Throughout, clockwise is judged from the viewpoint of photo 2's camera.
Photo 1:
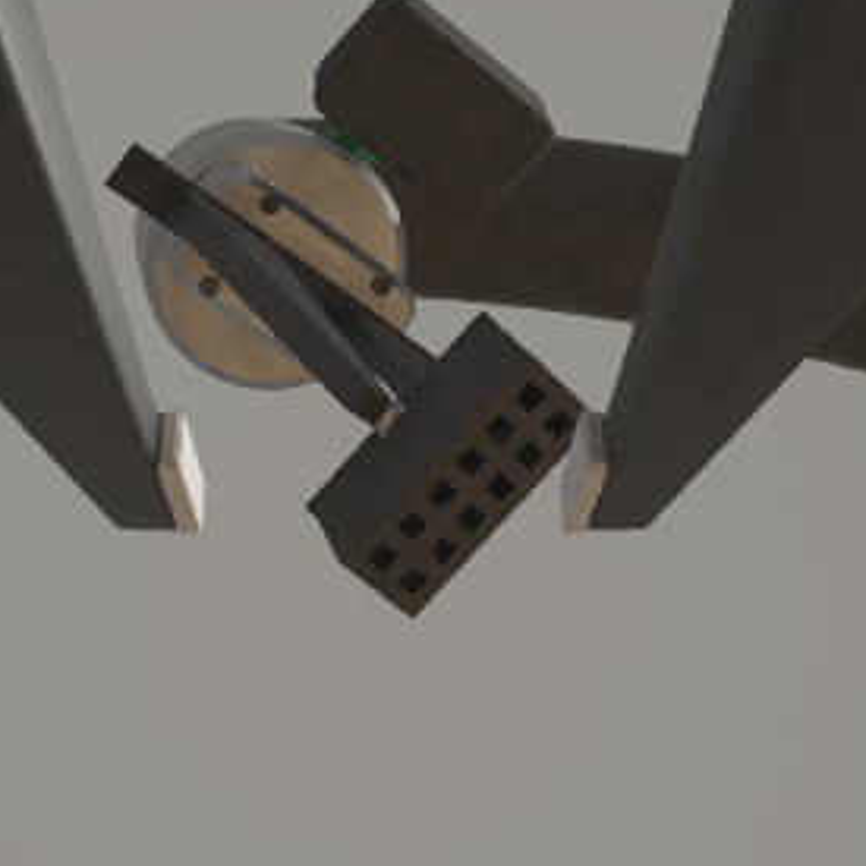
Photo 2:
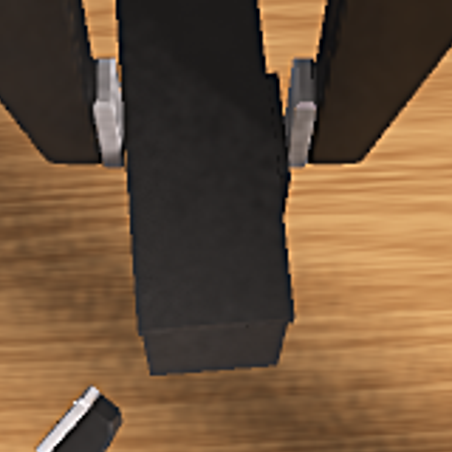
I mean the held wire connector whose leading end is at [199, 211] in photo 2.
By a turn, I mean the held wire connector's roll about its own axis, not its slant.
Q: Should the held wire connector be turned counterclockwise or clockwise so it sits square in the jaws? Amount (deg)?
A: clockwise, 5°
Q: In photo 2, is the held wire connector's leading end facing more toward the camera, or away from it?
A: away
